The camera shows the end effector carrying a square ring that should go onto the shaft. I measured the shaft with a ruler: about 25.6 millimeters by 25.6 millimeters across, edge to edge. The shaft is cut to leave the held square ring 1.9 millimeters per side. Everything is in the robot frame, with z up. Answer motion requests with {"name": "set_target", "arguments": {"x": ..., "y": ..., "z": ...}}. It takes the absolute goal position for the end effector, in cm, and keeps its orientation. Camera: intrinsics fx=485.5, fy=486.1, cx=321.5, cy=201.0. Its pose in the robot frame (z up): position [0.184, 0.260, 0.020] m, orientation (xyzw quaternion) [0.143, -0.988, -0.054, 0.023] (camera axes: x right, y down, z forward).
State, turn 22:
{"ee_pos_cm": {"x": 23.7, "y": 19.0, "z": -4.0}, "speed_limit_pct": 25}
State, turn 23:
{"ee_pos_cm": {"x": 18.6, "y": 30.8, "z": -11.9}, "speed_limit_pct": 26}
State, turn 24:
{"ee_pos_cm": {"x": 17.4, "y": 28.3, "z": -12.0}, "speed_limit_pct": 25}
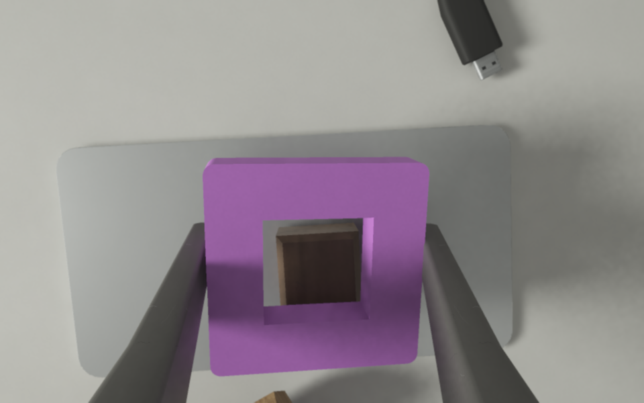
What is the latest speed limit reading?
25%
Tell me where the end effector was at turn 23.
{"x": 18.6, "y": 30.8, "z": -11.9}
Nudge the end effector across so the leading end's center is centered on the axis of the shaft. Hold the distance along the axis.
{"name": "set_target", "arguments": {"x": 17.0, "y": 28.9, "z": -12.0}}
